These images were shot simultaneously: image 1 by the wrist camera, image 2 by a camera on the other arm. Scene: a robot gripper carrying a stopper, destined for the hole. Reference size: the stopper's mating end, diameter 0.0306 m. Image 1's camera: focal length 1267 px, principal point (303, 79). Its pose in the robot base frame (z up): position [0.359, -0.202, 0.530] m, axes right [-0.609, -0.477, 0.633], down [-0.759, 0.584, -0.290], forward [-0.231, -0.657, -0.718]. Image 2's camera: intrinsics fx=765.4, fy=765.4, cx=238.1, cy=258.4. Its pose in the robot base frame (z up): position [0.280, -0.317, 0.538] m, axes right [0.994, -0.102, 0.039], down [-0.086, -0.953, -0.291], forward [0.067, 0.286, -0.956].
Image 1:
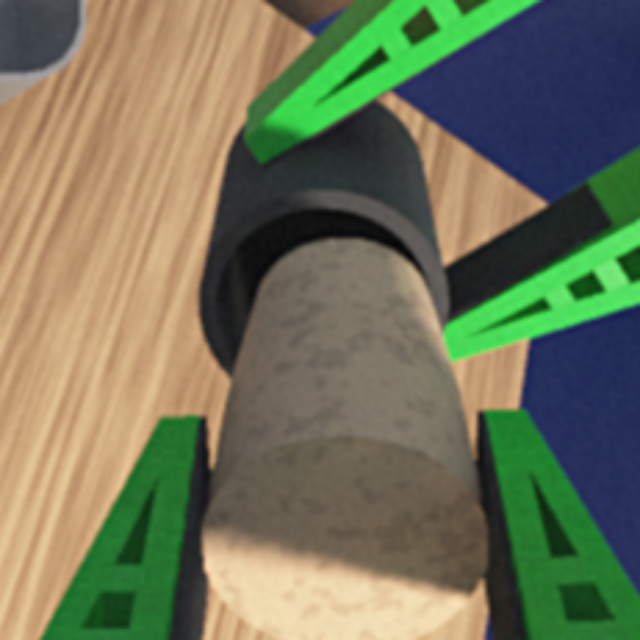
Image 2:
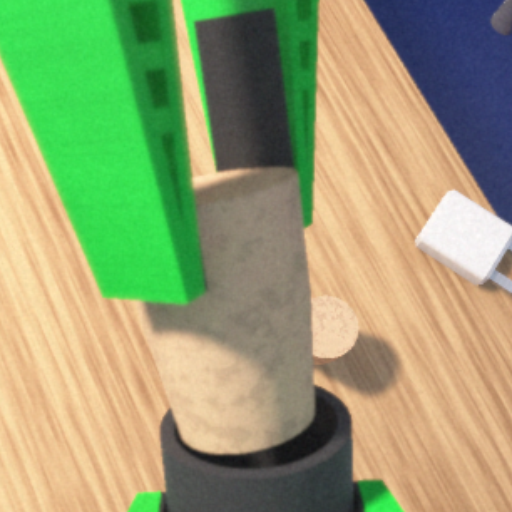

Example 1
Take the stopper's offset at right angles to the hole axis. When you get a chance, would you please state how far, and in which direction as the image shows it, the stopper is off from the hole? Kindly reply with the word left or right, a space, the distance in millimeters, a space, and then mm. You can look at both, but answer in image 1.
right 3 mm

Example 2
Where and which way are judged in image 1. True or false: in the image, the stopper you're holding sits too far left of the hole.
False

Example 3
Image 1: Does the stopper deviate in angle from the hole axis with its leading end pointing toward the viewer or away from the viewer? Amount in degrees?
toward, 8.0°

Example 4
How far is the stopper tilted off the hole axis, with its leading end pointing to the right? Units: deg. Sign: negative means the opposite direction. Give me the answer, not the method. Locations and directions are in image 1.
0.5
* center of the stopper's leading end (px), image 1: (343, 313)
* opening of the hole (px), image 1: (322, 306)
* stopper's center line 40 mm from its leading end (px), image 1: (344, 523)
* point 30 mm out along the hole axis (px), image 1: (321, 423)
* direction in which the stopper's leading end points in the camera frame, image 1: [0.02, -0.43, 0.90]
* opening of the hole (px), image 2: (255, 421)
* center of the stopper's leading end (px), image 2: (247, 418)
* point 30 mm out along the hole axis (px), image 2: (246, 273)
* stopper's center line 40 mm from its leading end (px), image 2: (208, 209)
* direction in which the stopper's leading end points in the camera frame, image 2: [0.17, 0.95, 0.24]
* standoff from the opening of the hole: 2 mm
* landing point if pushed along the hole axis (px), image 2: (247, 428)
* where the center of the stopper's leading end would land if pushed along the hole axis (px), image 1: (343, 306)

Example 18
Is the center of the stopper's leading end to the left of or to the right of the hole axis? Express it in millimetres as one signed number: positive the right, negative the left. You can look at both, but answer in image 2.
-1

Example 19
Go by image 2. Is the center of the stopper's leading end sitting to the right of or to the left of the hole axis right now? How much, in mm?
left, 1 mm
